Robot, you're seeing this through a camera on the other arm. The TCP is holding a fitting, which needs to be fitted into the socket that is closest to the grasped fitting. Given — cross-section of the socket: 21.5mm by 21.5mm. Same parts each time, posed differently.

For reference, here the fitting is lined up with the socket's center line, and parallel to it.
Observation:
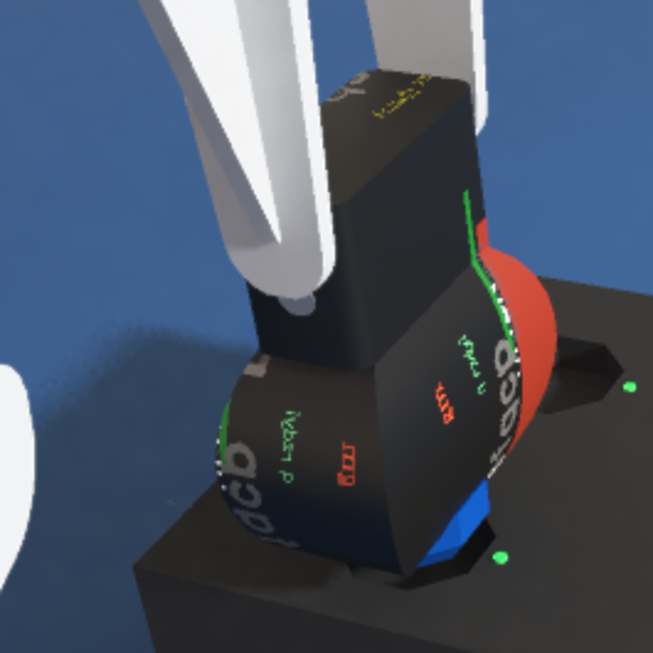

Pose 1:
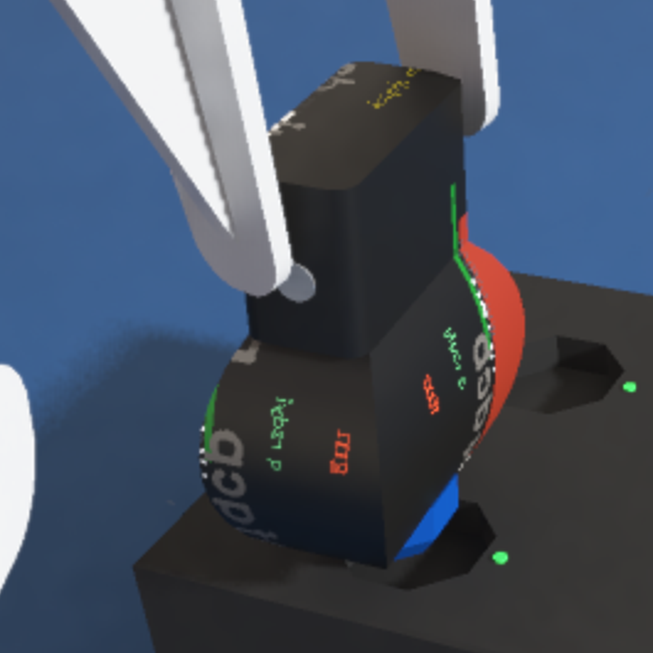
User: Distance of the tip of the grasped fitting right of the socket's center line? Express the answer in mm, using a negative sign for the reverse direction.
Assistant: -4.6

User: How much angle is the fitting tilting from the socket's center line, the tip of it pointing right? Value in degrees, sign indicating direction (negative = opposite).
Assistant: -4

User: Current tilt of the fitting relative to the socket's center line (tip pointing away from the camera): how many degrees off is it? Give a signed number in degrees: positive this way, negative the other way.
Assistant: 0
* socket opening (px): (416, 539)
